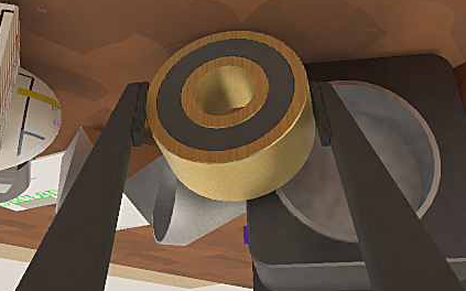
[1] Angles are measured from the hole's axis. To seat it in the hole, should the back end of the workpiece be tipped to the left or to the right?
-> right
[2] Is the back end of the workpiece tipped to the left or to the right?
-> left
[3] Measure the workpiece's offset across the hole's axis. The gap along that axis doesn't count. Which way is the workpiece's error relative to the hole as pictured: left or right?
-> Left
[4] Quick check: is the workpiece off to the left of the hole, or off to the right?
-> It's off to the left.
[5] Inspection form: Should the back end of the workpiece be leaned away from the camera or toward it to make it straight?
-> The back end should be leaned 10° toward the camera.
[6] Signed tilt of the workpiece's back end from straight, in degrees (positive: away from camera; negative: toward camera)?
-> +10°
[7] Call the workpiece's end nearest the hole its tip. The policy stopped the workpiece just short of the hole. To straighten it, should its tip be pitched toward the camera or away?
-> Its tip should be pitched away from the camera.
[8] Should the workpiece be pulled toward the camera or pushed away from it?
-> pulled
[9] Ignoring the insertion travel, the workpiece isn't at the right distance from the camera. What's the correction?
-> Bring it closer to the camera.
